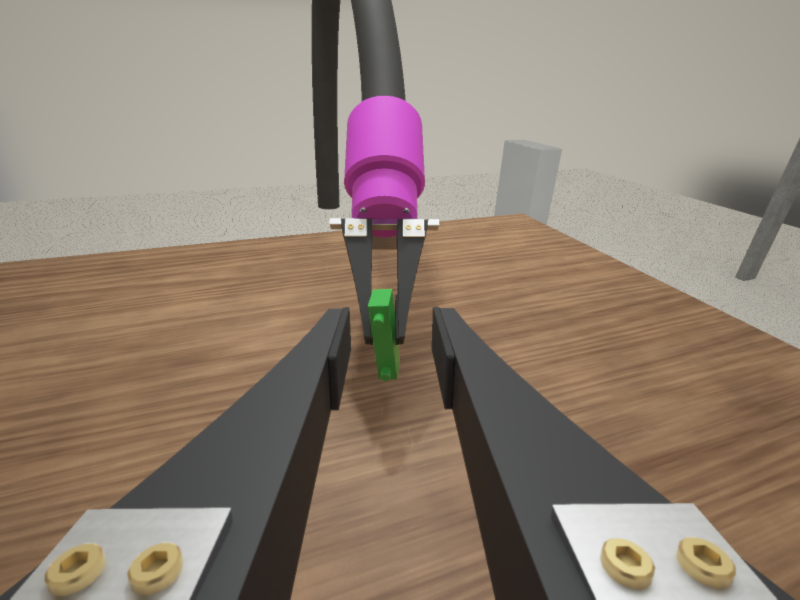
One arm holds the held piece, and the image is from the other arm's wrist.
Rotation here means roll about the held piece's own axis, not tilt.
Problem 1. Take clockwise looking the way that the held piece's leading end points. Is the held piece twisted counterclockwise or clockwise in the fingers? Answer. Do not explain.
clockwise
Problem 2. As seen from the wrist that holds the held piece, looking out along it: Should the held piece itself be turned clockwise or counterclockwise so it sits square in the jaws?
counterclockwise
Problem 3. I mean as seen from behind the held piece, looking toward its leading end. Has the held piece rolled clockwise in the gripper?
yes
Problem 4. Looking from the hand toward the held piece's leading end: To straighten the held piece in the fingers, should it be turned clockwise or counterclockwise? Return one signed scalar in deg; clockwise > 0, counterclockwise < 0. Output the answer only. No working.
-7
